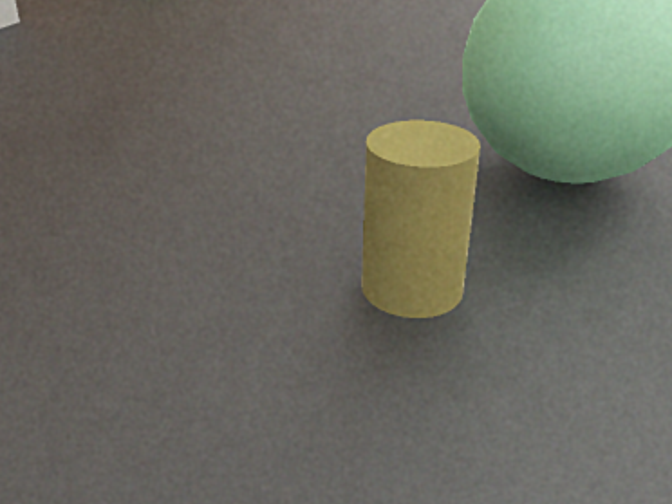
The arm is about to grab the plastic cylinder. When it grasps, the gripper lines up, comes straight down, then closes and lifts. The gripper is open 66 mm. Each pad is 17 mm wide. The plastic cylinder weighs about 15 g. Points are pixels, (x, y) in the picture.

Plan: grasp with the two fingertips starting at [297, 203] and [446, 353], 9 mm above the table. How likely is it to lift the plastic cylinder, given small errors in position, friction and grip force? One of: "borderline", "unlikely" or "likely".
borderline
